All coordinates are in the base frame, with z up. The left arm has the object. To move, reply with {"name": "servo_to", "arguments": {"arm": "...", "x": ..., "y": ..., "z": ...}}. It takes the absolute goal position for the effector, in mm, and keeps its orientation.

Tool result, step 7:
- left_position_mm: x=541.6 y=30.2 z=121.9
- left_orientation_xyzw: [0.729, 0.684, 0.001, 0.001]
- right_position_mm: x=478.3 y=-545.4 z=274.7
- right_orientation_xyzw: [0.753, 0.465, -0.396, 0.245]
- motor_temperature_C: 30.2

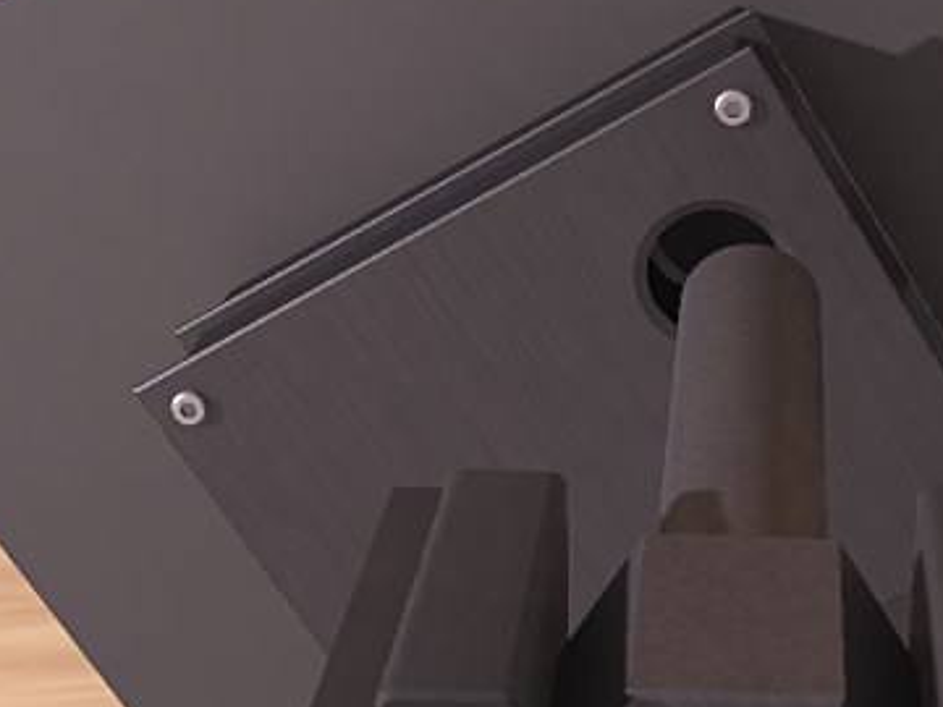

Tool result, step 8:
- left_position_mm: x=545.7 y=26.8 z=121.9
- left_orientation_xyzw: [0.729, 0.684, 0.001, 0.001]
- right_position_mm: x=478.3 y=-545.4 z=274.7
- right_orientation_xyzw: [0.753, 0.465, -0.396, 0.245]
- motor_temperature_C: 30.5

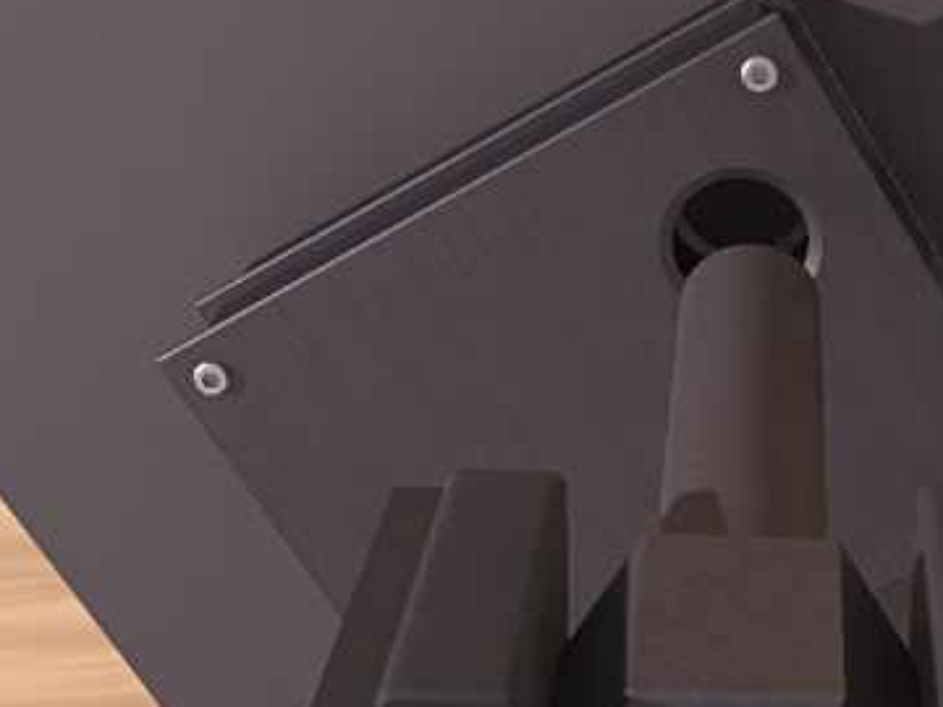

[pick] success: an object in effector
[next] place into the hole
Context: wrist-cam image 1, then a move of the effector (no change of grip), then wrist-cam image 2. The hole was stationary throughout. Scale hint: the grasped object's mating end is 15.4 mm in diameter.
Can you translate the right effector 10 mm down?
{"name": "servo_to", "arguments": {"arm": "right", "x": 478.3, "y": -545.4, "z": 264.7}}
